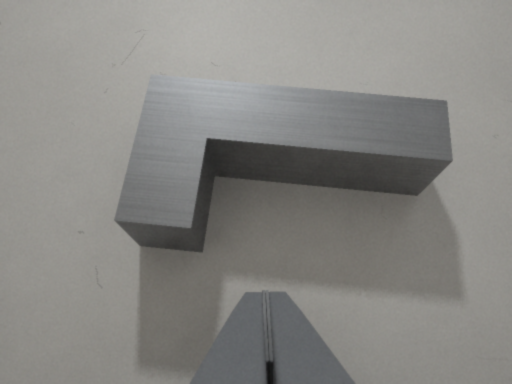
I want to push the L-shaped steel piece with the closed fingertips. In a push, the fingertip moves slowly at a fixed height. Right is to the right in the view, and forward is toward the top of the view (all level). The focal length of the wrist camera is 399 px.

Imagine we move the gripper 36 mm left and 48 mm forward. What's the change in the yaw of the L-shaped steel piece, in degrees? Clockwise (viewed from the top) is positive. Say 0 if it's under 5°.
24
